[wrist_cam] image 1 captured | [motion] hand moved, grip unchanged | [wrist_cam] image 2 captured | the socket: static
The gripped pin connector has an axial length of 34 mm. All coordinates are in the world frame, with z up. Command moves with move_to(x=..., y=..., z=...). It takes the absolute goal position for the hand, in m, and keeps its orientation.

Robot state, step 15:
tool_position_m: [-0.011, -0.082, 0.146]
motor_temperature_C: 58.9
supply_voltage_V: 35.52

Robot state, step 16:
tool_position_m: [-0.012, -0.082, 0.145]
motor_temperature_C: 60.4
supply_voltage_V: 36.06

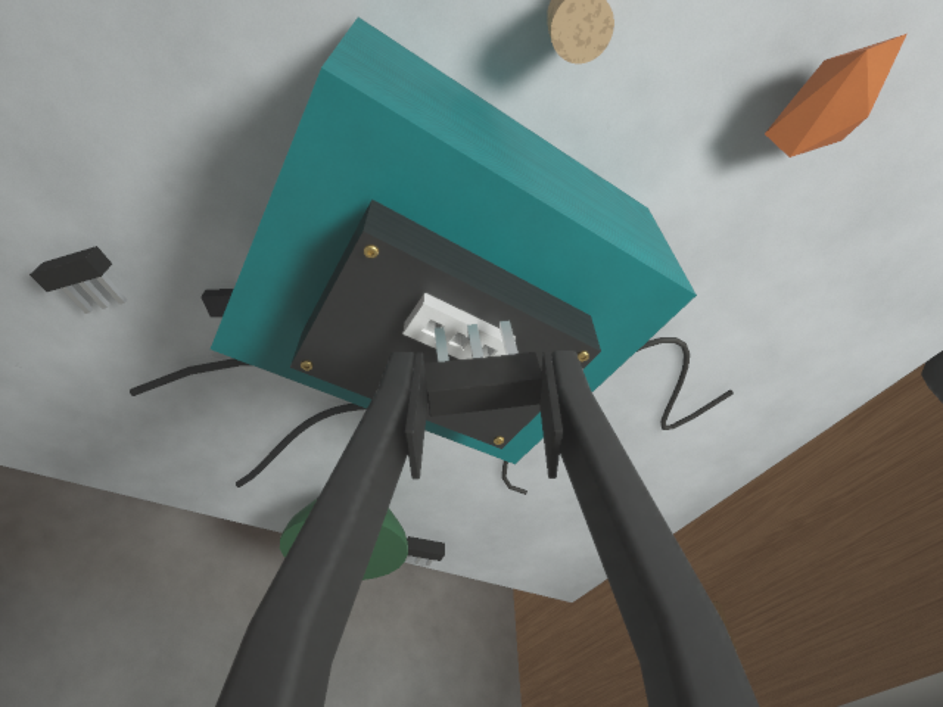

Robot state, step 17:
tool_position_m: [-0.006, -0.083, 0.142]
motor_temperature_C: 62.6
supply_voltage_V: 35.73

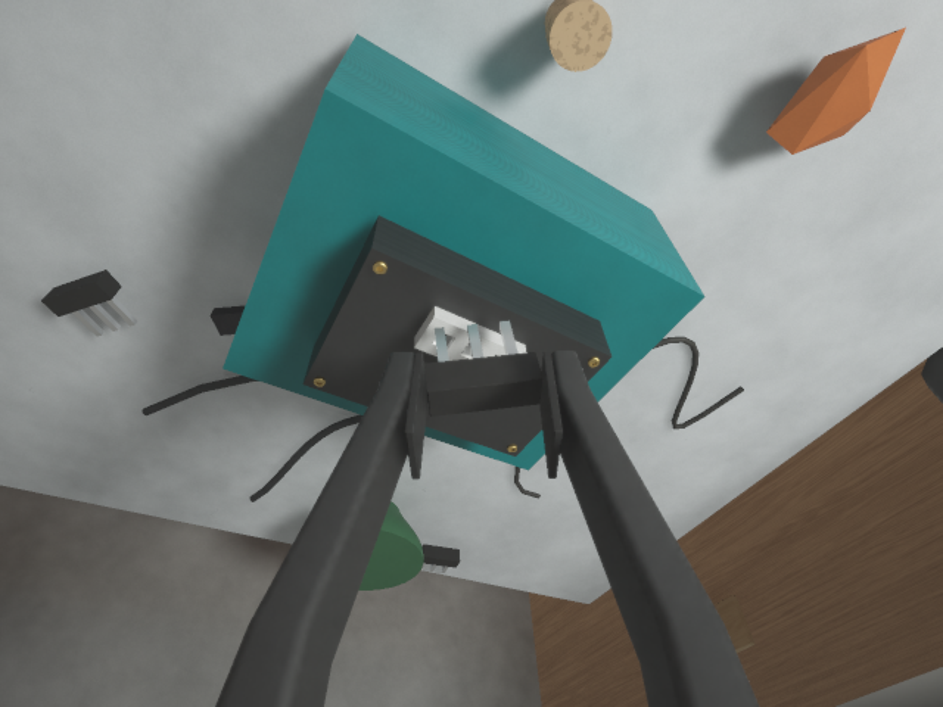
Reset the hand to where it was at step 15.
move_to(x=-0.011, y=-0.082, z=0.146)

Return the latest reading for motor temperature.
62.6 C

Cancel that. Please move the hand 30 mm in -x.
move_to(x=-0.036, y=-0.083, z=0.142)
